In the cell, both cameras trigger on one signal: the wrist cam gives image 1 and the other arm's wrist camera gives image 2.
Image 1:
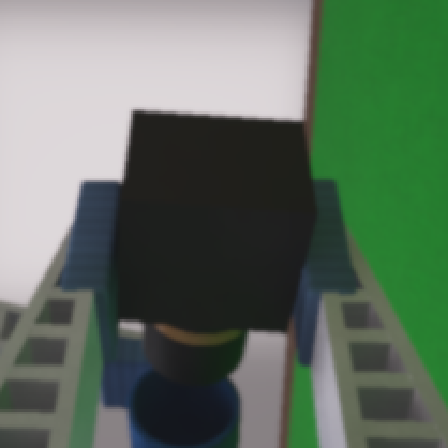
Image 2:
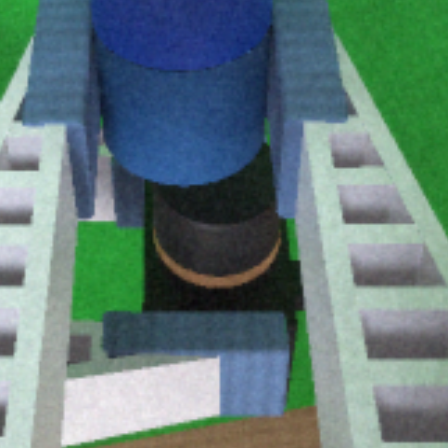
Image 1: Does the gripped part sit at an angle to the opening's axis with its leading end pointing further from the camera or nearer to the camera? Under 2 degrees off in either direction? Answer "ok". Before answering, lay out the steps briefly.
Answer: If it were straight, the gripped part would be seen about 40° from end-on
It's seen about 40° from end-on
Its tail end leans 40 - 40 = 0°
Answer: ok

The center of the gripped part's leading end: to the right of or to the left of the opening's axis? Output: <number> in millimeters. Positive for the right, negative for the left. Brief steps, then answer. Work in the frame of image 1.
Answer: Leading end at (192, 346), opening at (183, 402)
Gap along the axis ≈ 12.1 mm
Pushed straight in, it lands at (193, 382)
Its miss has a component of 10.0 px to the right
Scale that way ≈ 4.69 px/mm
Offset = 10.0 / 4.69 = 2.1 mm
Answer: 2.1

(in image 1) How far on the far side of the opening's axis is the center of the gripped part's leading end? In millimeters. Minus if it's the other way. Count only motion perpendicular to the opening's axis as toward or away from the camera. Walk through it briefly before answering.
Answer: Image 1: leading end at (192, 346), opening at (183, 402)
Image 2: leading end at (217, 172), opening at (183, 126)
Let g be the gap along the axis, d the offset away from image 1's camera, and s the offset to the right in image 1
s ≈ 2.1 mm
In image 1 it looks 11.3 mm out along the axis: 0.58 g + 0.81 d - 0.01 s = 11.3
In image 2 it looks 5.3 mm across the axis (right is positive): 1.0 d + 0.04 s = 5.3
Solving: g = 12.2 mm, d = 5.2 mm
Answer: 5.2
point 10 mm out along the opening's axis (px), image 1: (183, 373)
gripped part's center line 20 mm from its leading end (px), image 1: (201, 278)
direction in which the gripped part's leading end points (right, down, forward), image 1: [-0.03, 0.73, 0.68]
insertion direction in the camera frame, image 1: [0.06, 0.74, 0.67]
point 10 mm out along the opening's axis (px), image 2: (184, 172)
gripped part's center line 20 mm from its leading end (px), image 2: (215, 244)
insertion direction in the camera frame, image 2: [-0.07, -0.77, -0.63]
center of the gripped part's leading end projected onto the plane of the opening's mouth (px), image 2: (218, 116)

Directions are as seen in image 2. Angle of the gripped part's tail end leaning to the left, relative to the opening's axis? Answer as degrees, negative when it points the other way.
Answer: 0
